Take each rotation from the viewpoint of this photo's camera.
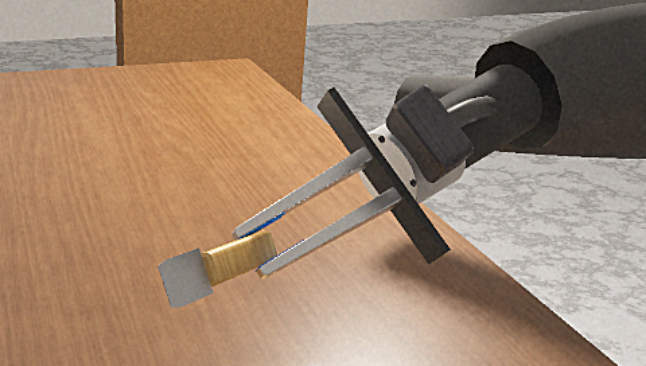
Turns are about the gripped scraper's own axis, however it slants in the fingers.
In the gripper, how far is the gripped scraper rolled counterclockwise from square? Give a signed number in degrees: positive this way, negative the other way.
-19.8

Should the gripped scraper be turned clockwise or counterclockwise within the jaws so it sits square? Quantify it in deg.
Counterclockwise, 19.8°
